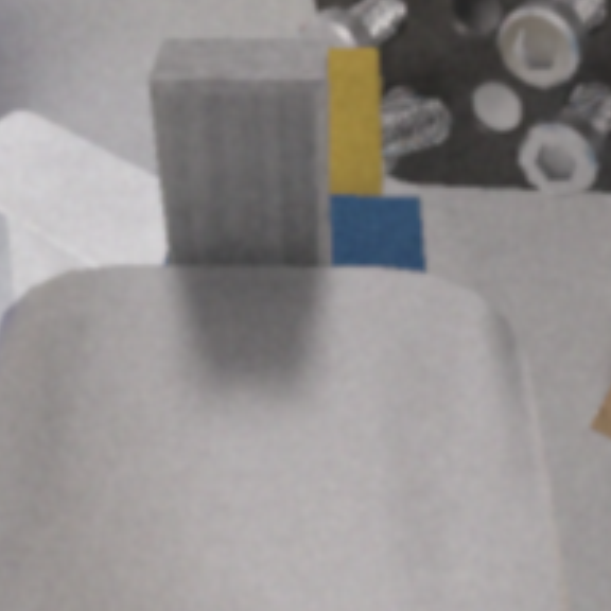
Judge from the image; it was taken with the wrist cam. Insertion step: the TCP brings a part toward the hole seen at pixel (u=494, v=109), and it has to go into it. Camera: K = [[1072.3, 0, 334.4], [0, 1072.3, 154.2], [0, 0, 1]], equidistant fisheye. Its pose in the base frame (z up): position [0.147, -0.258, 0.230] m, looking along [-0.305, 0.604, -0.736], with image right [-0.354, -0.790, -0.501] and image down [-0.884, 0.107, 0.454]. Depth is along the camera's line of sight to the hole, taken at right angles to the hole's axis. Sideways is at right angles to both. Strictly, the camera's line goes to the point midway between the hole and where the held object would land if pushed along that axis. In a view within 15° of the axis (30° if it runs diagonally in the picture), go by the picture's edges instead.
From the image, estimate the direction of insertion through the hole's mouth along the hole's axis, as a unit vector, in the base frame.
[0.00, 0.00, -1.00]

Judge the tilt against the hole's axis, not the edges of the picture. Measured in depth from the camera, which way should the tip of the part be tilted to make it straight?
Toward the camera

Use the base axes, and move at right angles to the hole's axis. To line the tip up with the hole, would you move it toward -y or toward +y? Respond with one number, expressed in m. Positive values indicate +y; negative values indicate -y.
-0.0091
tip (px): x=429, y=120
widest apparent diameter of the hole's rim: 53 px
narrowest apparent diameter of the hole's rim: 43 px
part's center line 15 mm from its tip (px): x=400, y=127
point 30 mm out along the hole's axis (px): x=435, y=174
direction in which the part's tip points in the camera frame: [0.45, -0.12, 0.88]
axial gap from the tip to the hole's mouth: 0.0118 m
